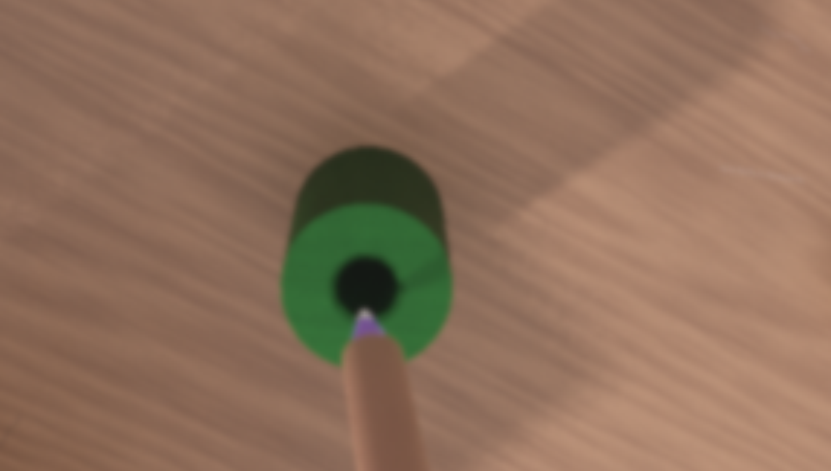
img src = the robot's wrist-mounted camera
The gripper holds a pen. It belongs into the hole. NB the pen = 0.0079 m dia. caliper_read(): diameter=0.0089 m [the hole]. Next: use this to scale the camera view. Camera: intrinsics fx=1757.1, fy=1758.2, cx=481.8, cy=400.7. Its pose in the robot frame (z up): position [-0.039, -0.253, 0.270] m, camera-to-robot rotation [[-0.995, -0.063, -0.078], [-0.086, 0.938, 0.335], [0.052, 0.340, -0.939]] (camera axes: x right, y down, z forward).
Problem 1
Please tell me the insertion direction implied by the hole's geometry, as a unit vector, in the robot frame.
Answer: [0.00, 0.00, -1.00]
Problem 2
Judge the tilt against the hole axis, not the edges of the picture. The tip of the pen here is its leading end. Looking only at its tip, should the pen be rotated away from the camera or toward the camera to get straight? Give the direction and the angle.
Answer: Away from the camera, 4°
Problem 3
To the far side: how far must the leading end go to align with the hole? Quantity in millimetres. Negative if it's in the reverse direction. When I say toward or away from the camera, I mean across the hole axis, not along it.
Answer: -3.1
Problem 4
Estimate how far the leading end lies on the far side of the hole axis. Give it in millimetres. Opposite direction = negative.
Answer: 3.1
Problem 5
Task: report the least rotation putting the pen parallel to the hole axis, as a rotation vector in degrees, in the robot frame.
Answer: [4, 5, 0]
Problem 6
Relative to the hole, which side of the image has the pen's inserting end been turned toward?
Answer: Left
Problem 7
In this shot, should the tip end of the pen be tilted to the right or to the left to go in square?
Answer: It should be tilted to the right.
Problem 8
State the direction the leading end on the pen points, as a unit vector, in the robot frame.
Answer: [0.08, -0.06, -0.99]
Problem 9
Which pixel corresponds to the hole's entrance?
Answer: (366, 289)
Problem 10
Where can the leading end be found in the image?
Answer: (364, 313)
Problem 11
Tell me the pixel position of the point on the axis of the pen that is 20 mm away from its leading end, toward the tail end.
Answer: (374, 369)
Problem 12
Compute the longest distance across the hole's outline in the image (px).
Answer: 65 px
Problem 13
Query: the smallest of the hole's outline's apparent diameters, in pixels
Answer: 62 px
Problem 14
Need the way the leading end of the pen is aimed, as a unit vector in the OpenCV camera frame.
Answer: [-0.13, -0.40, 0.91]
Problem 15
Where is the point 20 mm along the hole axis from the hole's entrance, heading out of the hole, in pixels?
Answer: (365, 333)
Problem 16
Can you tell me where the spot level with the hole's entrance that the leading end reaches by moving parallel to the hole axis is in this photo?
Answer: (364, 310)
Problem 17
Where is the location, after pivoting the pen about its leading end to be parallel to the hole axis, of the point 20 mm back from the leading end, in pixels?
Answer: (362, 359)
